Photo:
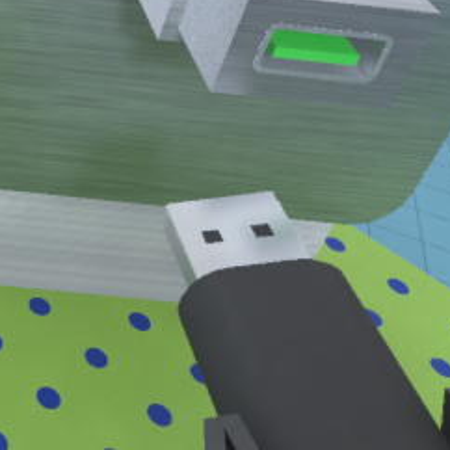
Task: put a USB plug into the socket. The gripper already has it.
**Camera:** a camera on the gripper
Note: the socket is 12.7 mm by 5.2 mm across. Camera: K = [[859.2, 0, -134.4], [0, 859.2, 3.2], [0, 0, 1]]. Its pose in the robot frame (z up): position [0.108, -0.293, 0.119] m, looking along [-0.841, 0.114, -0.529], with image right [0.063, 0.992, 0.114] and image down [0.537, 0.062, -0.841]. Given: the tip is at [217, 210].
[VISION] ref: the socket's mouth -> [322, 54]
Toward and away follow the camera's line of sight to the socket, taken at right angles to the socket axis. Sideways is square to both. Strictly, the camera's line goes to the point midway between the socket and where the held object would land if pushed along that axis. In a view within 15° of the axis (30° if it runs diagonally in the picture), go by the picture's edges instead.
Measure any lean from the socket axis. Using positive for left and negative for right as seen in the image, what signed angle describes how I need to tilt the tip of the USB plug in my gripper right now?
-2°

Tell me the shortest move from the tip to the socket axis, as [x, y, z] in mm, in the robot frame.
[0.7, 7.9, 18.4]

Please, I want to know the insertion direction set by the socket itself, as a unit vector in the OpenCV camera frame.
[0.02, -0.53, 0.85]

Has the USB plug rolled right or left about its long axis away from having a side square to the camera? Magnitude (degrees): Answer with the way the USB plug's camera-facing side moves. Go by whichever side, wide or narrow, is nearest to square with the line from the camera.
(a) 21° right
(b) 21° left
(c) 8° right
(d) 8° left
a

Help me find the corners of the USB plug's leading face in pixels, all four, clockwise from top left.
[164, 203], [272, 189], [269, 218], [164, 231]

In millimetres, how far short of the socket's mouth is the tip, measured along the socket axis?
7 mm

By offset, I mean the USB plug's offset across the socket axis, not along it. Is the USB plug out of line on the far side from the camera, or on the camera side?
On the far side from the camera, 9 mm.

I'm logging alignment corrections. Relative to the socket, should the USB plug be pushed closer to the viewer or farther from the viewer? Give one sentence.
It should be pushed closer to the viewer.

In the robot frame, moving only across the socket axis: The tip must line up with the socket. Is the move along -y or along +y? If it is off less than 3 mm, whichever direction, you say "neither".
+y

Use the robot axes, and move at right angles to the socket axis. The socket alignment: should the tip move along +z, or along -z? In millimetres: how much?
+z, 18 mm

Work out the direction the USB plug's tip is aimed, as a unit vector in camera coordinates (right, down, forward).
[-0.01, -0.51, 0.86]

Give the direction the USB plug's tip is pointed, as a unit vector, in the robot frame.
[-1.00, 0.06, -0.02]

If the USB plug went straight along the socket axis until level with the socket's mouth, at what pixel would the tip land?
[199, 169]

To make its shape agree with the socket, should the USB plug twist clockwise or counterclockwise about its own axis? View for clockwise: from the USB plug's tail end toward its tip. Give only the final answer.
clockwise

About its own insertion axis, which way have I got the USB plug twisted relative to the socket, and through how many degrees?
Counterclockwise, through 16 degrees.

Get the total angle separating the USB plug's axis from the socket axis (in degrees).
2°
